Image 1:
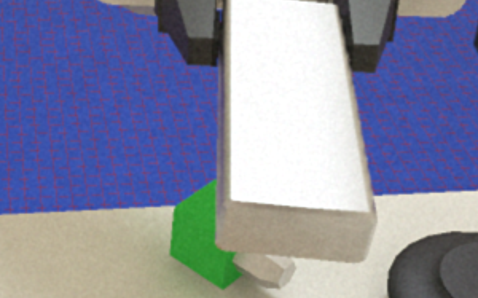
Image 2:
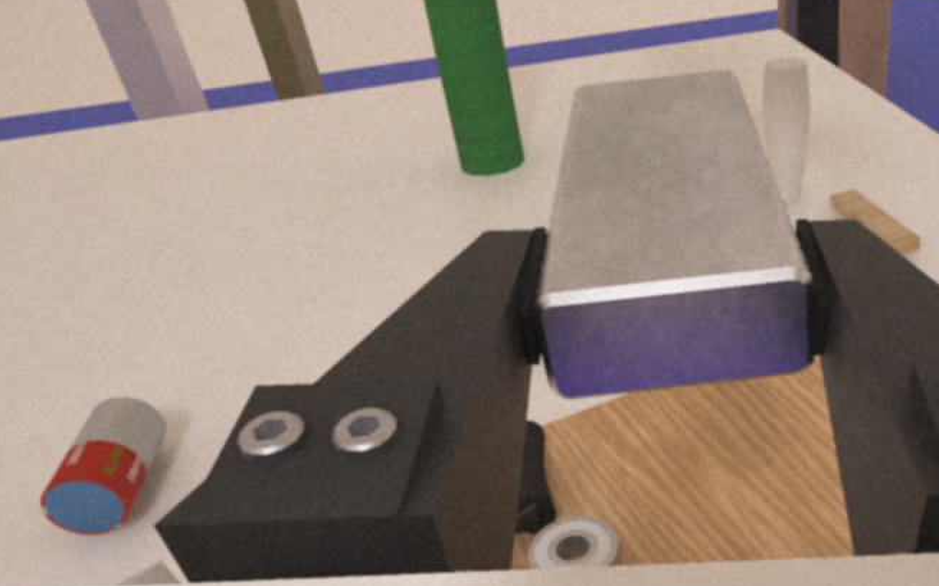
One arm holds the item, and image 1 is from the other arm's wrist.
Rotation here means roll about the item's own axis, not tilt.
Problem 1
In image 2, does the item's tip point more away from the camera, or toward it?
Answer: Away
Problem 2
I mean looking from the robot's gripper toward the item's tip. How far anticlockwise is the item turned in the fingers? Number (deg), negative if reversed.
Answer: 4
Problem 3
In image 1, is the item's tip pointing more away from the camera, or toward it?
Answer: Toward
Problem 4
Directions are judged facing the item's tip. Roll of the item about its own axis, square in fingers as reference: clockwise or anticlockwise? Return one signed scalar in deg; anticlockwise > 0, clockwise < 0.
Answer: -4
